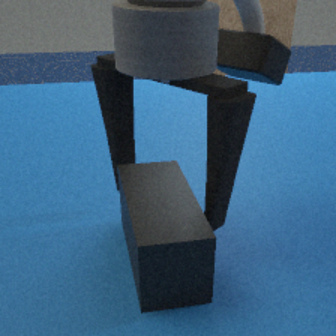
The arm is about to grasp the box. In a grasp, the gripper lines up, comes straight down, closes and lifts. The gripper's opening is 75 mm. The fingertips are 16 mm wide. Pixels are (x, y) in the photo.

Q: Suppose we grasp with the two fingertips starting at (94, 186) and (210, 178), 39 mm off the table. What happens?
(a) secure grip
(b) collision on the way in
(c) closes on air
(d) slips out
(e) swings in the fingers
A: a
